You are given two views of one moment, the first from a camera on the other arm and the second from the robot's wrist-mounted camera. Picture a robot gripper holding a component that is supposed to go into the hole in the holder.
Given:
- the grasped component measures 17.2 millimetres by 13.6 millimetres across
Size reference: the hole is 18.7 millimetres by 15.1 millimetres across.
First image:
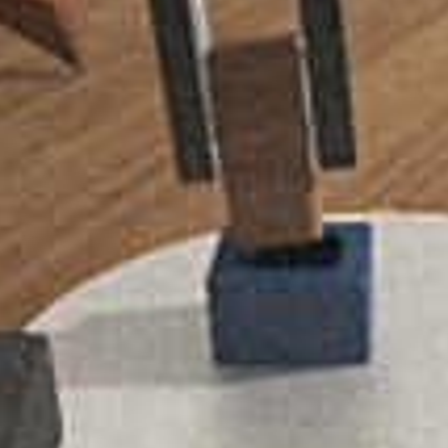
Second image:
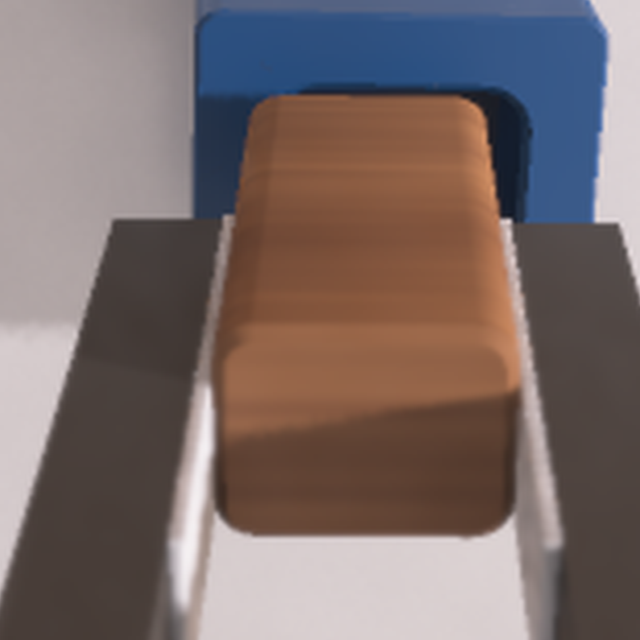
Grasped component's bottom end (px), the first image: [279, 232]
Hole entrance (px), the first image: [292, 250]
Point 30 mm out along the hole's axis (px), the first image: [283, 104]
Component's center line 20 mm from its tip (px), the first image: [266, 136]
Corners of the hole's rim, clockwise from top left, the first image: [248, 234], [342, 233], [337, 267], [239, 268]
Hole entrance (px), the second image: [396, 186]
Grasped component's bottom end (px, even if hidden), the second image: [366, 179]
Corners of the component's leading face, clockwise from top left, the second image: [259, 101], [474, 103], [470, 254], [261, 252]
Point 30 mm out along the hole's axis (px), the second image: [435, 373]
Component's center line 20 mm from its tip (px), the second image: [366, 298]
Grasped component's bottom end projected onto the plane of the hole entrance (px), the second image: [364, 162]
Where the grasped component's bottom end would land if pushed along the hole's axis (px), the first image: [279, 246]

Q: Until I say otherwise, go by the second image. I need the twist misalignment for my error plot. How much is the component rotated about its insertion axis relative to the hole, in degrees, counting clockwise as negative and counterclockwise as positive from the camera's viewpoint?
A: 2.1°

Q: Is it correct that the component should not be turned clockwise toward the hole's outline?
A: No

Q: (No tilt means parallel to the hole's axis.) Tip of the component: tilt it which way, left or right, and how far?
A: 3.9° to the left

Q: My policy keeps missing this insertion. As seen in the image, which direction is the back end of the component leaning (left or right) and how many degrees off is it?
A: Left, 3.9 degrees

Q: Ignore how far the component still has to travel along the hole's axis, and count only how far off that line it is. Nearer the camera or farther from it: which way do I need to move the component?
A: Farther from it.

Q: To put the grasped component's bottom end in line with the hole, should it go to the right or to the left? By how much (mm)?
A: 2.1 mm right

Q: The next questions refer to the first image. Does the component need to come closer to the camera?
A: Yes.

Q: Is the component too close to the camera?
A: No.
